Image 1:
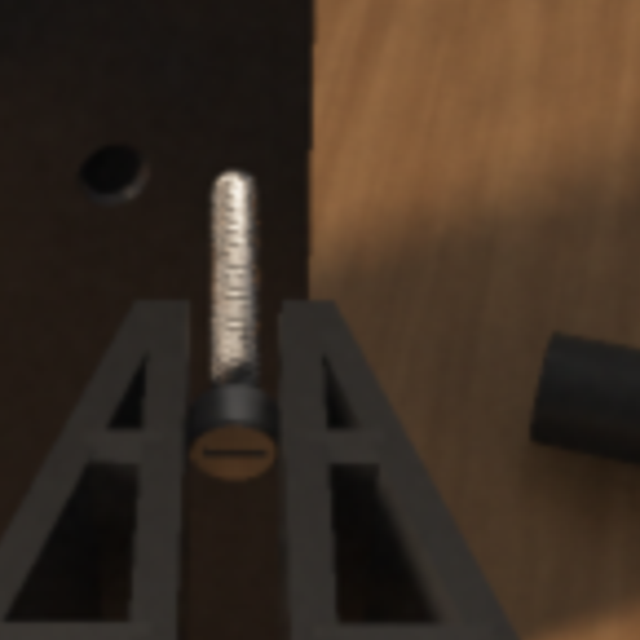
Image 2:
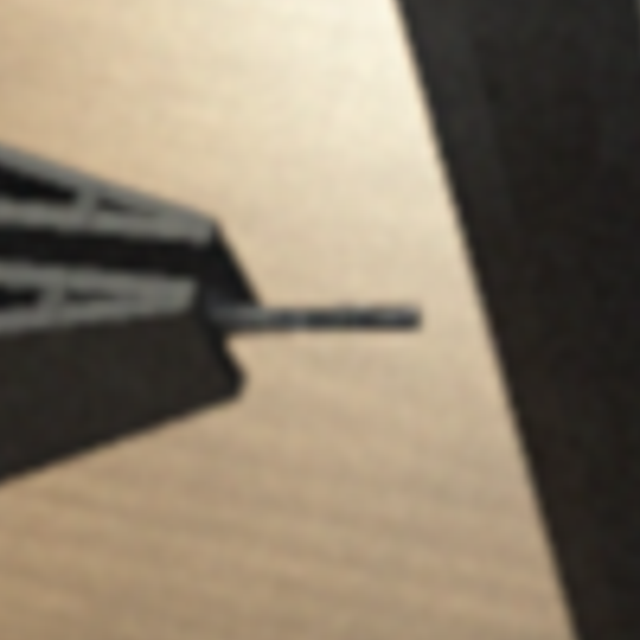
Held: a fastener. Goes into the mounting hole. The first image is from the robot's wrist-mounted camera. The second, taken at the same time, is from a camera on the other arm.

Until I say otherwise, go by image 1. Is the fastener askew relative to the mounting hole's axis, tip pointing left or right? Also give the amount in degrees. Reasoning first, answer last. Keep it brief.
Tip at (235, 187)
20 mm back along its center line: (234, 407)
If it were straight, that would be at (331, 374)
The difference has a component of 101.7 px left
At about 16.14 px/mm, that's 101.7 / 16.14 = 6.3 mm
Its tail end leans asin(6.3 / 20) = 18° that way, so its tip points right
Answer: 18° right
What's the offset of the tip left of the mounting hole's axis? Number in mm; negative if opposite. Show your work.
Tip at (235, 187), mounting hole at (113, 174)
Gap along the axis ≈ 6.9 mm
Pushed straight in, it lands at (207, 132)
Its miss has a component of 103.2 px right
Scale that way ≈ 13.88 px/mm
Offset = 103.2 / 13.88 = 7.4 mm
Answer: -7.4
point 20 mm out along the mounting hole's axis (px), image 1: (190, 352)
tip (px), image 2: (417, 318)
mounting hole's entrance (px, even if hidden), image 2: (482, 268)
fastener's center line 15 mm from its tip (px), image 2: (274, 319)
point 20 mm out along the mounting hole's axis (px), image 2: (284, 302)
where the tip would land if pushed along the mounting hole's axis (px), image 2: (486, 306)
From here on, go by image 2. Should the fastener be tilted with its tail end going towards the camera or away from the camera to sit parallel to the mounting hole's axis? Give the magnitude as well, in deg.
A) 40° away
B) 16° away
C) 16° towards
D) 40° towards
C
